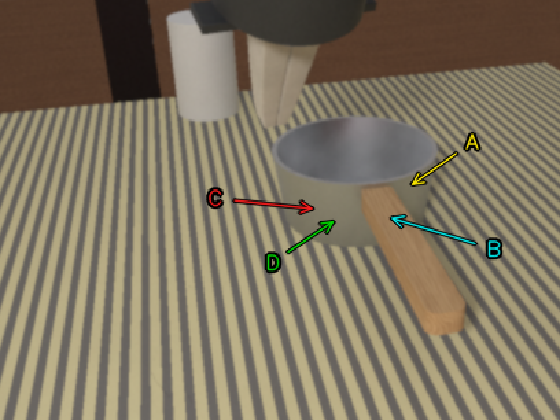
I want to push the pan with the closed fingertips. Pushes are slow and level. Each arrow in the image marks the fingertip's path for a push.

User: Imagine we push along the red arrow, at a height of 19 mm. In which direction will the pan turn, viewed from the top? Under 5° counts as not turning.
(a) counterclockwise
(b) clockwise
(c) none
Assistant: a
